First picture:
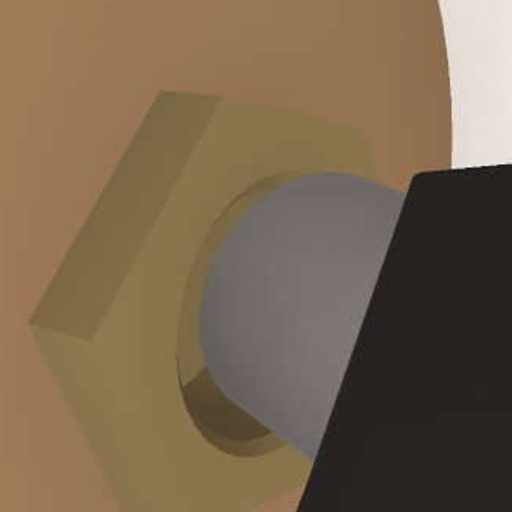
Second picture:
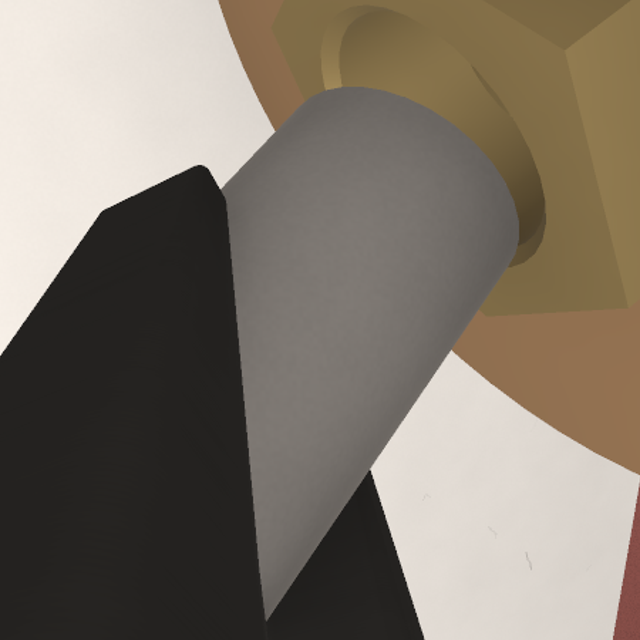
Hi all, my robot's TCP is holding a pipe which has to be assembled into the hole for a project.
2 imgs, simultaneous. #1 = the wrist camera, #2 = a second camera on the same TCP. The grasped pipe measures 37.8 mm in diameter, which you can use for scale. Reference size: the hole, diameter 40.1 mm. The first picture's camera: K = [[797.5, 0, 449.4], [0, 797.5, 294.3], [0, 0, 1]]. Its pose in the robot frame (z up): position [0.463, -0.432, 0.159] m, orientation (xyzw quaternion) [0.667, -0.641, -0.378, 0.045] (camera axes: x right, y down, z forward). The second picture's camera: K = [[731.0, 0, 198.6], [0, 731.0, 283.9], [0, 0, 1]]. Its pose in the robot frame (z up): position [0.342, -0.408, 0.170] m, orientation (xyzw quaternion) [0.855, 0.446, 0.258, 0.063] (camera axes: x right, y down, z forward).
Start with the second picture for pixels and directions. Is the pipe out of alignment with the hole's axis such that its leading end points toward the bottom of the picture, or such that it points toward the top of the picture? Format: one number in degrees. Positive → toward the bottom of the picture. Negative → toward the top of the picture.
-11
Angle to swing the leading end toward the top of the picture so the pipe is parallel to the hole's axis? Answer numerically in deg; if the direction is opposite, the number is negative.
-11
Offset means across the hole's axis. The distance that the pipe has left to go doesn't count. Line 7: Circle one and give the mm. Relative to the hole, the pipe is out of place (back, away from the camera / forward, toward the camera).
Back, away from the camera, 2.8 mm
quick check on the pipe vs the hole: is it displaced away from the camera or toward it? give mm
away from the camera, 2.8 mm
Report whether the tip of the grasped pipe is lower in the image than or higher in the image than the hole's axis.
lower
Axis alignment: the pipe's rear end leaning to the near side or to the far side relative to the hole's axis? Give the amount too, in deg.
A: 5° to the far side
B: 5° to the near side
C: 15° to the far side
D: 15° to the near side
D
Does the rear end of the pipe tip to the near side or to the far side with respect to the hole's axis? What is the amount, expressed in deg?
near side, 15°
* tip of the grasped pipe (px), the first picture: (317, 298)
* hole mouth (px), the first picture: (284, 315)
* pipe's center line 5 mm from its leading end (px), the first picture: (338, 309)
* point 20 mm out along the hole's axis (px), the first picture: (396, 341)
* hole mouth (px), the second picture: (420, 145)
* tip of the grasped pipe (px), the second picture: (392, 196)
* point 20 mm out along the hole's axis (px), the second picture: (313, 225)
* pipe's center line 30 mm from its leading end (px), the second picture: (272, 342)
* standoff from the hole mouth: 7.0 mm
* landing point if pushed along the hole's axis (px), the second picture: (427, 168)
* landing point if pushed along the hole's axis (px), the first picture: (279, 290)
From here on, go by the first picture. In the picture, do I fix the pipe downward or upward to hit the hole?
Fix it downward in the picture.
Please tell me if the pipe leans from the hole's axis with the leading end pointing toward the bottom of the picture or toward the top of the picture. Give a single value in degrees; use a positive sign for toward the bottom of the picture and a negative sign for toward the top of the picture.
-11
